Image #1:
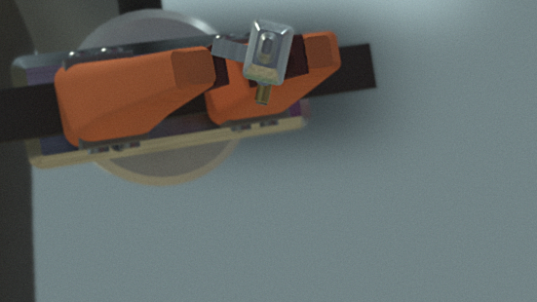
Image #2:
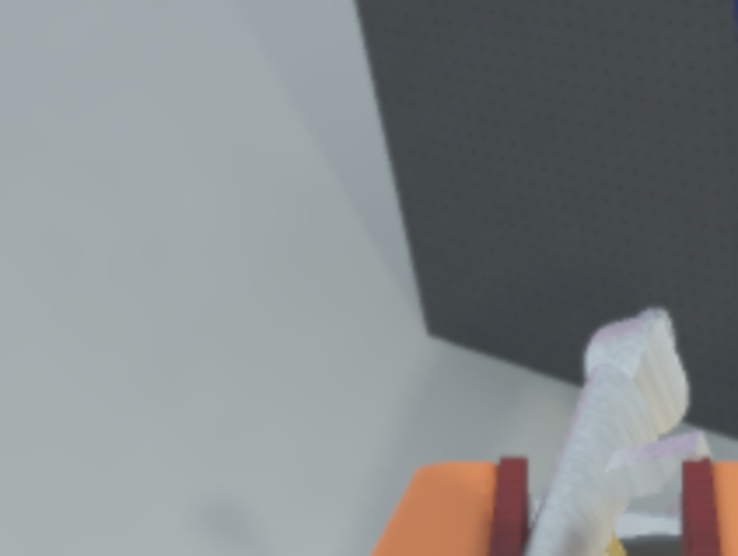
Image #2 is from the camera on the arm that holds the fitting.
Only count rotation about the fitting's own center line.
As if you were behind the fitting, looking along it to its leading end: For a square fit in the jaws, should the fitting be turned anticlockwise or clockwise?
clockwise

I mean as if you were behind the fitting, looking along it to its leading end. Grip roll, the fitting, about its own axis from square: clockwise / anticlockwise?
anticlockwise

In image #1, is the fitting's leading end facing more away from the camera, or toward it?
toward

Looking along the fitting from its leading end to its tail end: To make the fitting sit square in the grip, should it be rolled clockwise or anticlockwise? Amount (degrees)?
anticlockwise, 22°
